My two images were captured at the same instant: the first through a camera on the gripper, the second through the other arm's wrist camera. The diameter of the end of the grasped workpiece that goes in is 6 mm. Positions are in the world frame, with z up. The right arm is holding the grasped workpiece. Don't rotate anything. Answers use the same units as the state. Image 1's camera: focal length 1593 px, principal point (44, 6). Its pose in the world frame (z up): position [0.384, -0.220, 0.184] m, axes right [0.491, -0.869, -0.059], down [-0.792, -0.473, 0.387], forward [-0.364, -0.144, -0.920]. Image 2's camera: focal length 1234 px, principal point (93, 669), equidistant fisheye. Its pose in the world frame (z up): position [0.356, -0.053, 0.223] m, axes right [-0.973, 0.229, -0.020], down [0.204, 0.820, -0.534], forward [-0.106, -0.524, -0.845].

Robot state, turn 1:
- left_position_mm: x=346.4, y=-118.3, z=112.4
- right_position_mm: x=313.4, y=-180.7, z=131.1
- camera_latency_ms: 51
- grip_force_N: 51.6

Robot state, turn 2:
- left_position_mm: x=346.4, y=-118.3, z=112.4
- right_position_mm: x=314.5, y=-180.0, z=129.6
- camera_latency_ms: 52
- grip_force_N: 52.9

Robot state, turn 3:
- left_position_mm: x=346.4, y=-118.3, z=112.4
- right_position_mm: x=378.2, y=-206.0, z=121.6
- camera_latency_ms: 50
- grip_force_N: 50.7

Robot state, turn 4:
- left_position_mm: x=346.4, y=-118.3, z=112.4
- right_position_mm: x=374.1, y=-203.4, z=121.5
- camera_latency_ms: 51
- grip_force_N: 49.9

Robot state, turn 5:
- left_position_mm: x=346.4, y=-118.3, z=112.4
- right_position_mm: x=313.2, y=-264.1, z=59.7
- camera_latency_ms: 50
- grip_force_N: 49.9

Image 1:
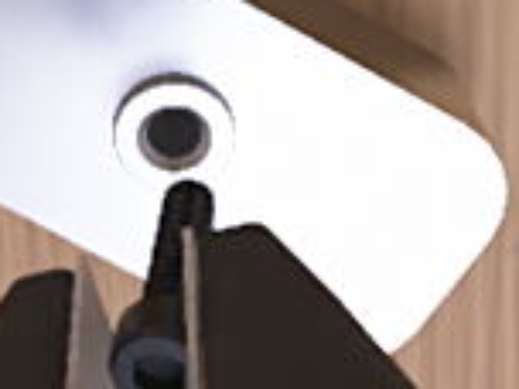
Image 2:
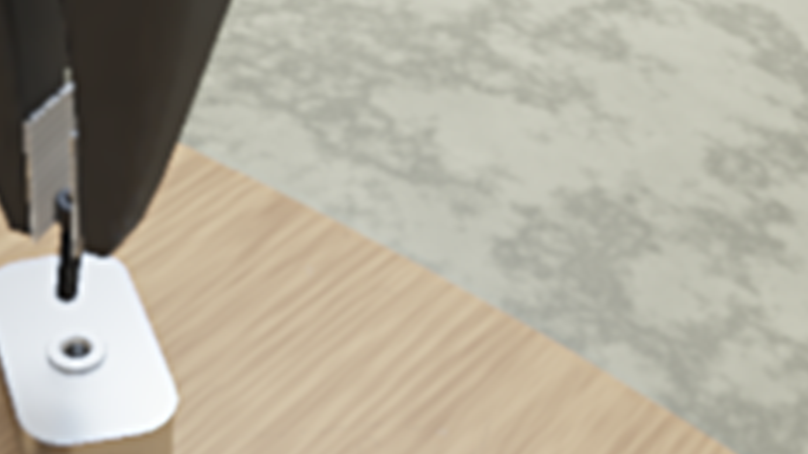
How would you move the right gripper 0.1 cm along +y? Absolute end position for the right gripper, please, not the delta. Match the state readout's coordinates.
x=313.2, y=-263.1, z=59.7
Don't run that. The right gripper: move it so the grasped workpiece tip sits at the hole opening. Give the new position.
x=311.4, y=-263.6, z=43.6
